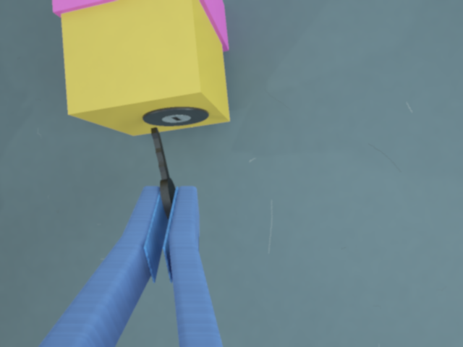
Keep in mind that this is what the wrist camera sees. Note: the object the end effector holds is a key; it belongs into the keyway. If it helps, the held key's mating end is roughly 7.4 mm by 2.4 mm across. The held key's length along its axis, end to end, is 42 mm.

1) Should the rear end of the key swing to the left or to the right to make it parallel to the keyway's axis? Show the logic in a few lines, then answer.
Tip at (154, 127)
30 mm back along its center line: (169, 193)
If it were straight, that would be at (160, 195)
The difference has a component of 9.2 px to the right
At about 2.33 px/mm, that's 9.2 / 2.33 = 3.9 mm
Its rear end leans asin(3.9 / 30) = 7° that way, so its tip points to the left
=> left
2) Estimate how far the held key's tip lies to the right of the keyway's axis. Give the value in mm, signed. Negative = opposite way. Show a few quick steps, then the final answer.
Tip at (154, 127), keyway at (176, 118)
Gap along the axis ≈ 5.6 mm
Pushed straight in, it lands at (153, 115)
Its miss has a component of 23.1 px to the left
Scale that way ≈ 2.22 px/mm
Offset = 23.1 / 2.22 = 10.4 mm
=> -10.4
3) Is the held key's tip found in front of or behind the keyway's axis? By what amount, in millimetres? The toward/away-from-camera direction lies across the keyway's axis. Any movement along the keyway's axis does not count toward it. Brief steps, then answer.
Tip at (154, 127), keyway at (176, 118)
Gap along the axis ≈ 5.6 mm
Pushed straight in, it lands at (153, 115)
Its miss has a component of 4.5 px toward the viewer
Scale that way ≈ 0.57 px/mm
Offset = 4.5 / 0.57 = 7.9 mm
=> 7.9 mm in front
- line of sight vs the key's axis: 78°
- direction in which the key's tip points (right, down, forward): [-0.23, -0.97, 0.02]
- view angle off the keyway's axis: 76°
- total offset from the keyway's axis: 13.1 mm
